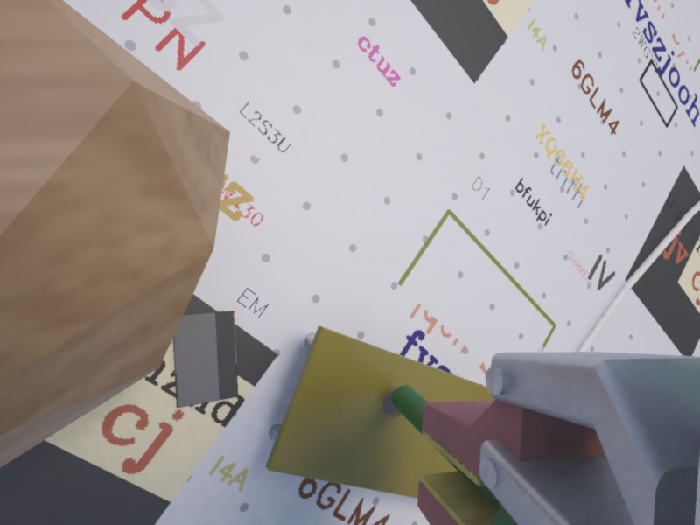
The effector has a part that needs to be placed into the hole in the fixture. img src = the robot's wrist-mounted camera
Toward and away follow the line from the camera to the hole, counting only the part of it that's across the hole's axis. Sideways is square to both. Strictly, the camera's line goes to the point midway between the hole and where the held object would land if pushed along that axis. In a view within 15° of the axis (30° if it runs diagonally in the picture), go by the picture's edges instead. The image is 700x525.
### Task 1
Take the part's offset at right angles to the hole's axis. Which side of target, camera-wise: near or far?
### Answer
Near.
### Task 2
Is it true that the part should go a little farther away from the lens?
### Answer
Yes
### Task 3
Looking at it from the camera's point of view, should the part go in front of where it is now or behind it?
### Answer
behind
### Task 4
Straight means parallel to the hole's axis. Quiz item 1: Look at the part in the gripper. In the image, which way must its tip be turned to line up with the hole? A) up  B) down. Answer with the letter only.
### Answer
B
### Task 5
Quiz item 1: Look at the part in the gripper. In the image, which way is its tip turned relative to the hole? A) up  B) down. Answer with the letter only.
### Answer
A
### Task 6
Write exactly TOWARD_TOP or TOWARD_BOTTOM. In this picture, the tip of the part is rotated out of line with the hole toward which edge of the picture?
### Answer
TOWARD_TOP
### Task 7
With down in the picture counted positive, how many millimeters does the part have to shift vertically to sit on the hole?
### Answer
3.3 mm
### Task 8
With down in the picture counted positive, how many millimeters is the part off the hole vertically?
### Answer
-3.3 mm
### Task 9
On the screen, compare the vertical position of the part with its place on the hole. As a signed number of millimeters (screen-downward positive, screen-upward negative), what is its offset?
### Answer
-3.3 mm
